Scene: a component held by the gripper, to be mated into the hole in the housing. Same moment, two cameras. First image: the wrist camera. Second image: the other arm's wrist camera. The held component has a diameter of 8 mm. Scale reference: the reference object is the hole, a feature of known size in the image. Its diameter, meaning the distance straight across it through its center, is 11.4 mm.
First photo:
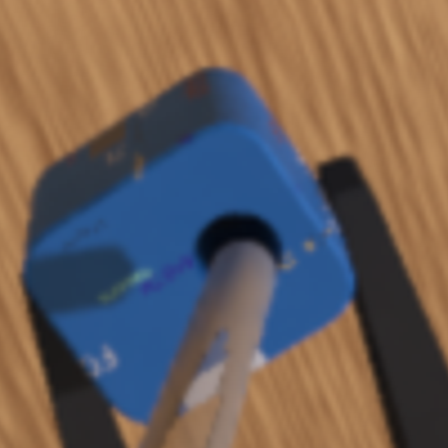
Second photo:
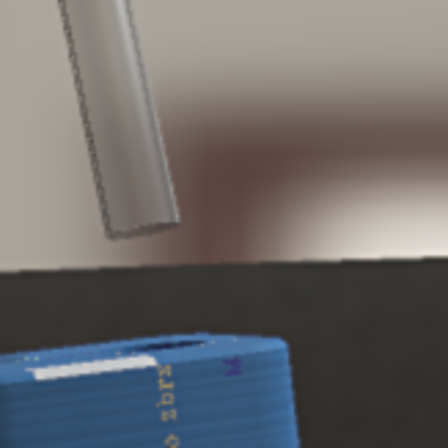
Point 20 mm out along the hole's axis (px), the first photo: [246, 304]
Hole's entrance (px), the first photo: [238, 254]
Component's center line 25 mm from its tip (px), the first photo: [227, 321]
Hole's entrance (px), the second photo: [152, 347]
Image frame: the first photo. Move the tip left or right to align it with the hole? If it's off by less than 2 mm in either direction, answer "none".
none
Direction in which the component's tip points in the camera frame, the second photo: [0.19, 0.96, -0.19]
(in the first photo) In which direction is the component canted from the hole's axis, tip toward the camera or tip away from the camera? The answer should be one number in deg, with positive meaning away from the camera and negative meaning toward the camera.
7
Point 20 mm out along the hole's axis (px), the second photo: [132, 159]
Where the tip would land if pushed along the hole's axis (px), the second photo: [155, 345]
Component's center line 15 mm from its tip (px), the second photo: [115, 97]
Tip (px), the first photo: [243, 273]
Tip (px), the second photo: [143, 231]
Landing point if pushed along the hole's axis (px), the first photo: [238, 243]
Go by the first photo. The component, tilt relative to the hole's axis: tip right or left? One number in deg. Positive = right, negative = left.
6
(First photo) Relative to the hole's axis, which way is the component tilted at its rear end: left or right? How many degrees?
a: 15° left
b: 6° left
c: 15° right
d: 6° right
b
